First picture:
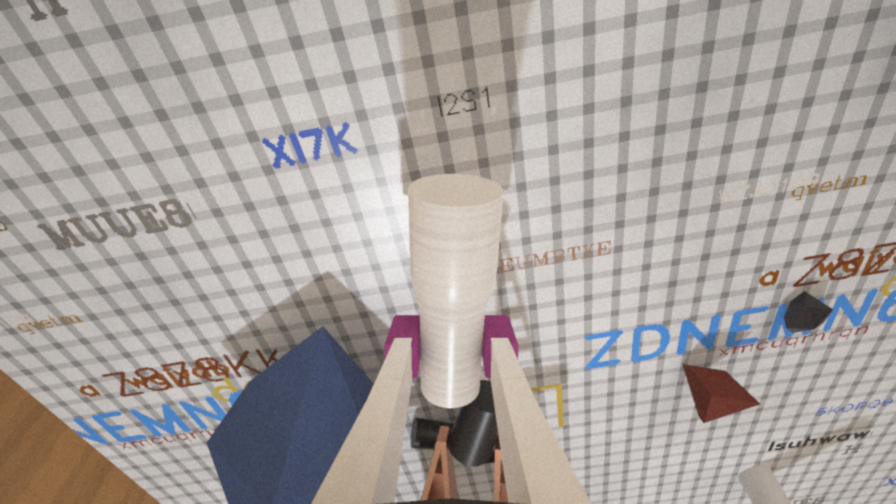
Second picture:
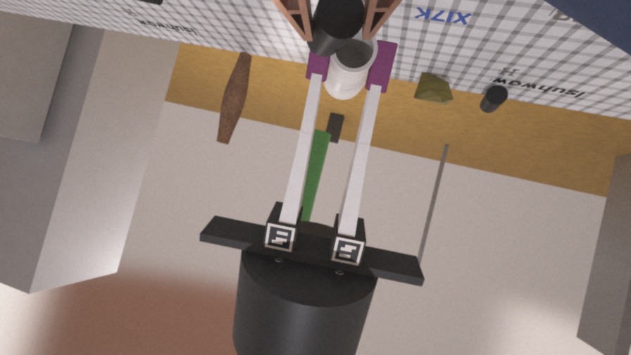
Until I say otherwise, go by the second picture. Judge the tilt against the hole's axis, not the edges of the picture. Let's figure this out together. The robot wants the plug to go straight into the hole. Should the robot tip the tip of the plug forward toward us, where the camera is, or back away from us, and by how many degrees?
Back away from us, 2 degrees.

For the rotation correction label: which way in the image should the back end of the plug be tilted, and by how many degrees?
Left, 12°

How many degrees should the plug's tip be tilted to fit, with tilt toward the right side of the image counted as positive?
12°

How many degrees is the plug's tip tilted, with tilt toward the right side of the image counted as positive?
-12°

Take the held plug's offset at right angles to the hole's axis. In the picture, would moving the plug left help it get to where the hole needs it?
No

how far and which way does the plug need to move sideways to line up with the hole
13.2 mm right
